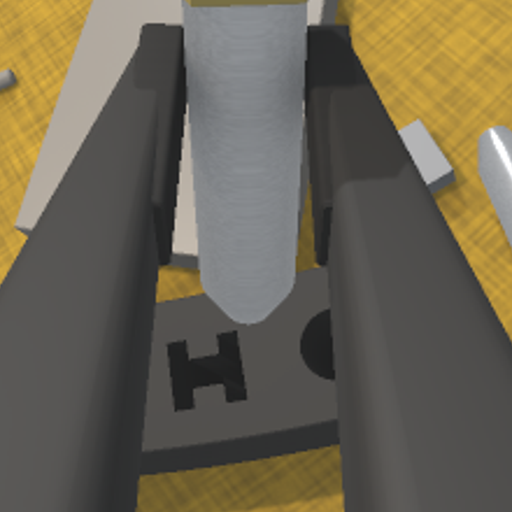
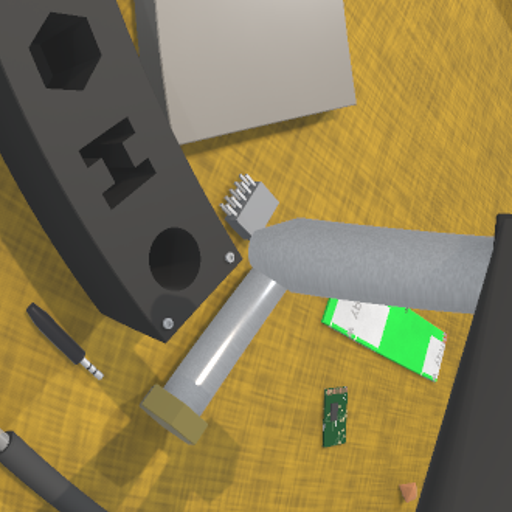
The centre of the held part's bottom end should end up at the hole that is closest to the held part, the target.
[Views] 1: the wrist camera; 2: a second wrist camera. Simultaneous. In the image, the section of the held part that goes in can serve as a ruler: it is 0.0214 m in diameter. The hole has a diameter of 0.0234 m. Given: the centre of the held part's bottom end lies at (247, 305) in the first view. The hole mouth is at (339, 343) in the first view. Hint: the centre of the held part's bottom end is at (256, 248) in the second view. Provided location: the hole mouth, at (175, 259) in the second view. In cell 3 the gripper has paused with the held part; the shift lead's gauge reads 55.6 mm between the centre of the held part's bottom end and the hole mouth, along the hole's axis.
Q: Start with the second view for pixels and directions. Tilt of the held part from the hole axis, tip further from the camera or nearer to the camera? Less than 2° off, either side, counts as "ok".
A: nearer

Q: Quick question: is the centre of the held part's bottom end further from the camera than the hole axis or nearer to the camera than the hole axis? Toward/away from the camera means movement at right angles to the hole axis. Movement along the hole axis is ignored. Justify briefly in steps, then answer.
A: The second view: tip at (256, 248), hole at (175, 259)
The first view: tip at (247, 305), hole at (339, 343)
Let g be the gap along the axis, d the offset away from the second view's camera, and s the offset downward in the second view
s ≈ -7.9 mm
In the second view it looks 23.1 mm out along the axis: 0.53 g + 0.85 d + 0.03 s = 23.1
In the first view it looks -8.4 mm across the axis (right is positive): 0.98 d + 0.19 s = -8.4
Solving: g = 55.3 mm, d = -7.0 mm
Answer: nearer

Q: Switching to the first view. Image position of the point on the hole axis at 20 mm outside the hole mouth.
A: (324, 329)

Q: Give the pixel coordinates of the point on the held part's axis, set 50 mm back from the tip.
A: (246, 165)

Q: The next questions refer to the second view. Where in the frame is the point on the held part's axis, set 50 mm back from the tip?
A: (425, 270)

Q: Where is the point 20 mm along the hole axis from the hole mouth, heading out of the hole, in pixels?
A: (205, 265)

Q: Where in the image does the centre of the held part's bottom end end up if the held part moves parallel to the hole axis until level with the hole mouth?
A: (162, 234)

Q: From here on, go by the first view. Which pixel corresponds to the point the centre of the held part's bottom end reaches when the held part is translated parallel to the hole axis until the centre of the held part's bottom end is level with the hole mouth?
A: (303, 348)
